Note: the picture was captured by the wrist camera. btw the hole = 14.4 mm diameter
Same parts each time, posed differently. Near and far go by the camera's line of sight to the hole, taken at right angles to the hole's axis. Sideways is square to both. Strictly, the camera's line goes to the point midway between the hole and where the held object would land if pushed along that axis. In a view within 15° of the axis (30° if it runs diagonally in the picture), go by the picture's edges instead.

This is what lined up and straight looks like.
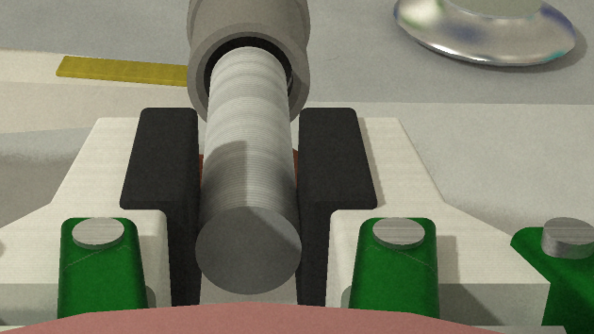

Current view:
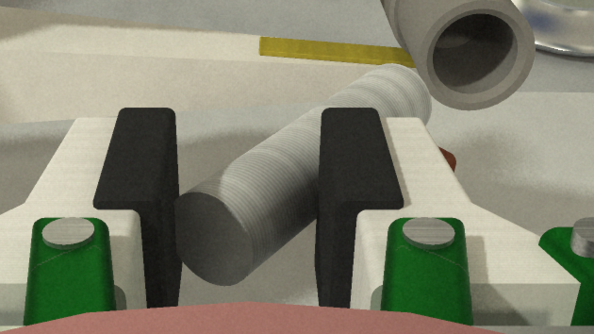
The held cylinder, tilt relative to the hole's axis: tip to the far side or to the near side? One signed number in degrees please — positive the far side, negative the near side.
18.7
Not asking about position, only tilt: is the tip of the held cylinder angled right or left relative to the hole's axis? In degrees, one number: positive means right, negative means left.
29.0
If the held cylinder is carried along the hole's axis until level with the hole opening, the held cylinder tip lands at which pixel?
(381, 60)

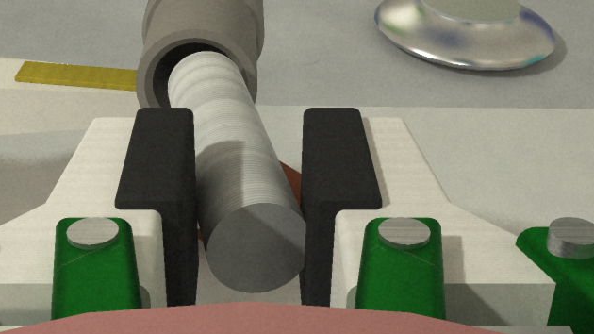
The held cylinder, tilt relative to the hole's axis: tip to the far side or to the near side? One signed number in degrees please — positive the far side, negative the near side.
2.0
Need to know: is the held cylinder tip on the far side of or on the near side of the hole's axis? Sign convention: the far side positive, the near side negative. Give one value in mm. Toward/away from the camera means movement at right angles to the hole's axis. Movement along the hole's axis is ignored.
-1.2
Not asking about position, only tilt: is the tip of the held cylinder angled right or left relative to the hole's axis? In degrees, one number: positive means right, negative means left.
-9.4
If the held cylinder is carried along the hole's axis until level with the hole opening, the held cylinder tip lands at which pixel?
(206, 82)

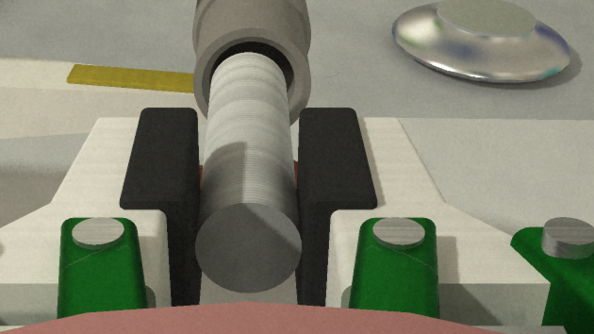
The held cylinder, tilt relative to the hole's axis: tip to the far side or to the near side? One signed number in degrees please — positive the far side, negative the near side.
0.0
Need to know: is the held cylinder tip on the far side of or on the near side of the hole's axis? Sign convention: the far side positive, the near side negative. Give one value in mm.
-1.9
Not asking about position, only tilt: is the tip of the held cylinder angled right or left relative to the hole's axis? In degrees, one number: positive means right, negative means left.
0.0
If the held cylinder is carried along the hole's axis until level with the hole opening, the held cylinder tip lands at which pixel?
(248, 74)

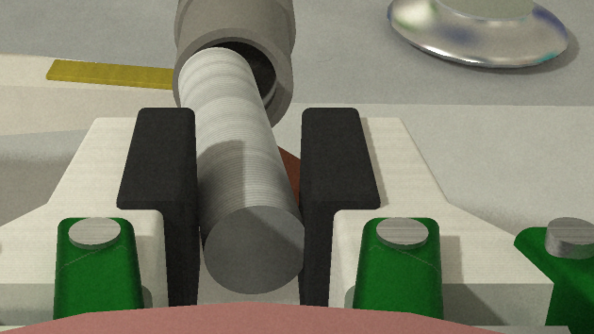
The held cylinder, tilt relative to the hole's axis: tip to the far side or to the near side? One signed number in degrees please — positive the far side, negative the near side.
0.5
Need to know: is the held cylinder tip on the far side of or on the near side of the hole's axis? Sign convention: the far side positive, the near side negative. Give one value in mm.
-1.4
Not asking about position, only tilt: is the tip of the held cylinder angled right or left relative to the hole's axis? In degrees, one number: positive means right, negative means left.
-7.2
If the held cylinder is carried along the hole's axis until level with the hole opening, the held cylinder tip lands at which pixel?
(216, 77)

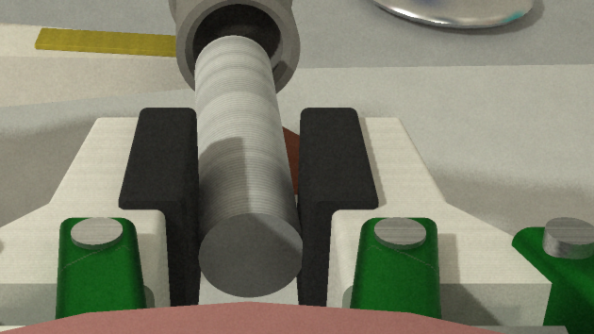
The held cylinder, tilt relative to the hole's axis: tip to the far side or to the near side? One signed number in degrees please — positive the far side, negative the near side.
-1.1
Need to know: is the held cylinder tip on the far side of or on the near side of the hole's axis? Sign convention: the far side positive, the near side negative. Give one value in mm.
2.5
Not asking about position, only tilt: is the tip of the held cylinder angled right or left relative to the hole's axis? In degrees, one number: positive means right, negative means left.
0.5
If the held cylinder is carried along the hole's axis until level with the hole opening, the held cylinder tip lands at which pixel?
(232, 66)

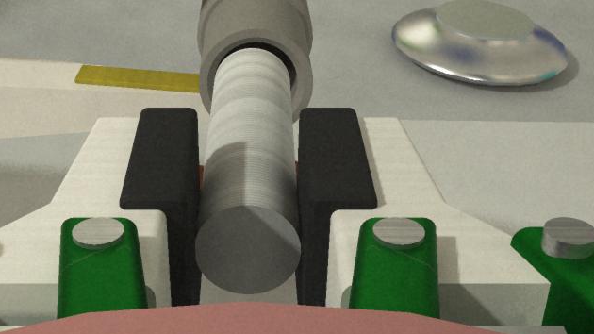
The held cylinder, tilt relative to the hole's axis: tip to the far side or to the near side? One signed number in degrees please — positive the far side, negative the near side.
-1.5
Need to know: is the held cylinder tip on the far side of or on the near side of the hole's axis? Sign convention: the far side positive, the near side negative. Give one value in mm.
-4.3
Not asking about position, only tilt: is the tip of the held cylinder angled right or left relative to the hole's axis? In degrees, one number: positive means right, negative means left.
0.9
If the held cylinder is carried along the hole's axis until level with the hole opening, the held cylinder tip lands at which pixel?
(251, 61)

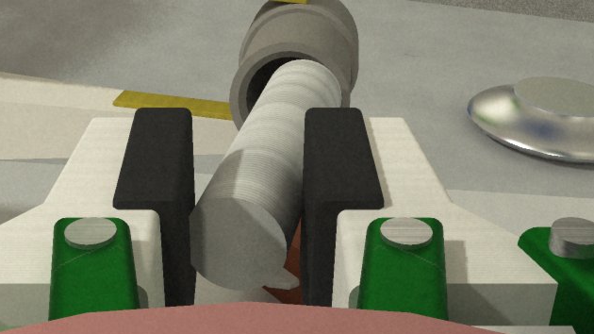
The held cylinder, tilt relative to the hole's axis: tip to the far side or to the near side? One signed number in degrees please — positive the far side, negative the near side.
-5.7
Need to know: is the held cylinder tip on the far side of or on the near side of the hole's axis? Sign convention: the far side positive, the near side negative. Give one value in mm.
-2.3
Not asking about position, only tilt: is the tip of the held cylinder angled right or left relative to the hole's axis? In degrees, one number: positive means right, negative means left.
5.2
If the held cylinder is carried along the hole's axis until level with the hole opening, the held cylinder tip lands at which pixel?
(304, 91)
